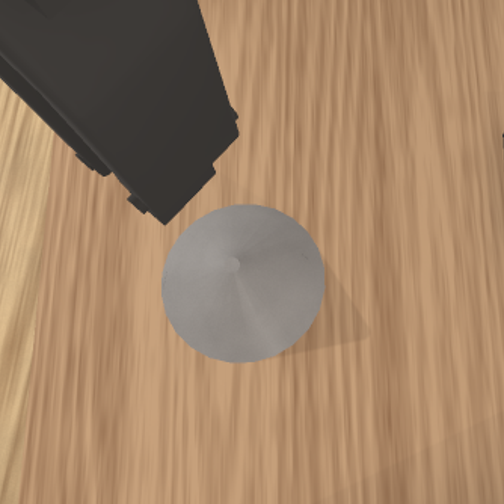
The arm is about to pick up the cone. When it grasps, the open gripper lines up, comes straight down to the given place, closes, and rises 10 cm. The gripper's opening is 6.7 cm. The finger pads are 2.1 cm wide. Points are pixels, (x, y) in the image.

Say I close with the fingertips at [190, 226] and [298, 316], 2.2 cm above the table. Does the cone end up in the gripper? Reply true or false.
false
